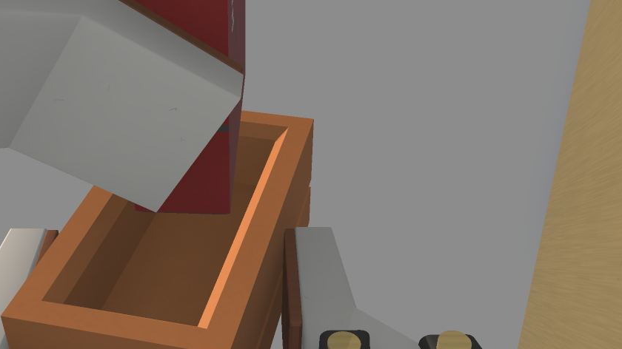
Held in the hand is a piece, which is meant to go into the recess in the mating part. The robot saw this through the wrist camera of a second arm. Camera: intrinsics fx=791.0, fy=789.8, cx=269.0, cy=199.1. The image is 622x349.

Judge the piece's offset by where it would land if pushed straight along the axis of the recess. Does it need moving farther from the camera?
No.

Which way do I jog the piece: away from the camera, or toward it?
toward

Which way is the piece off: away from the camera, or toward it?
away

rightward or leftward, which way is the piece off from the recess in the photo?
rightward

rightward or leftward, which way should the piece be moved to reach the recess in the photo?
leftward

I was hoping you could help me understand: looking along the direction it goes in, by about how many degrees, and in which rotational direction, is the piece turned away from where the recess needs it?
11° counterclockwise

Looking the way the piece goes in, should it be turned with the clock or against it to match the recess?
With it

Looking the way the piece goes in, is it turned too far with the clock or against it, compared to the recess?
Against it
